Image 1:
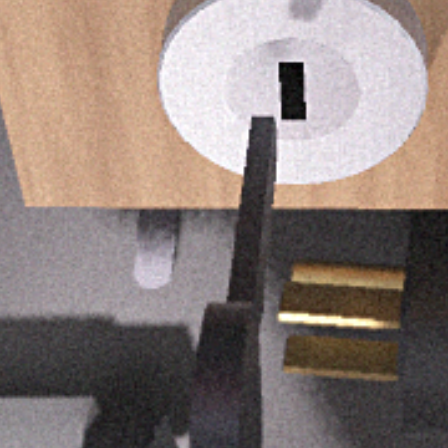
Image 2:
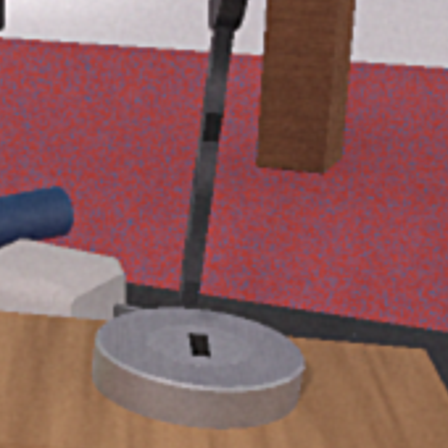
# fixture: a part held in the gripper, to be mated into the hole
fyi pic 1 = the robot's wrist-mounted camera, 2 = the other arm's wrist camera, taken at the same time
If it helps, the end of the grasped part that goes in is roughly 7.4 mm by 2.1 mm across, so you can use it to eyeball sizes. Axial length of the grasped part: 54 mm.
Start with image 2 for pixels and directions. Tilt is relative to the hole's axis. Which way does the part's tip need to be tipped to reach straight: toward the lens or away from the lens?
Away from the lens, by 12.3°.

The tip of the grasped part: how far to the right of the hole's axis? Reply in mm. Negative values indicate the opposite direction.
-2.2

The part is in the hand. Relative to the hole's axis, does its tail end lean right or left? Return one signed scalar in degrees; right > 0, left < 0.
-0.6

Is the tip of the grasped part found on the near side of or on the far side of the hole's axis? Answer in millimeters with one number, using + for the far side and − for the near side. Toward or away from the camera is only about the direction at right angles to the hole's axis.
-0.5

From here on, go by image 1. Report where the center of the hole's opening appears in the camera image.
[292, 91]

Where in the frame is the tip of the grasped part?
[266, 133]

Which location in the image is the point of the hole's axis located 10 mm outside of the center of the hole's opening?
[287, 162]

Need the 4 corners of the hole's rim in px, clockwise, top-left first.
[278, 61], [303, 61], [306, 120], [281, 120]

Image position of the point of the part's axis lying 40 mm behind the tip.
[233, 418]

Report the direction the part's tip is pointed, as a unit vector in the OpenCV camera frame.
[-0.01, -0.52, 0.85]

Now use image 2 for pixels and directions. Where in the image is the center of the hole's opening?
[199, 345]

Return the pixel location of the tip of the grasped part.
[187, 302]

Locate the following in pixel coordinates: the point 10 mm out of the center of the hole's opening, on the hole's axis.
[210, 272]

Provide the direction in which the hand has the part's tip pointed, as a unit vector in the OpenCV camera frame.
[-0.09, 0.97, 0.23]

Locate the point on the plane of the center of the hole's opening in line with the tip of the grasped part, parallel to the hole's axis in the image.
[181, 344]

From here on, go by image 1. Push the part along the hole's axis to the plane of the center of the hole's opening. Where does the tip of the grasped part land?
[269, 93]
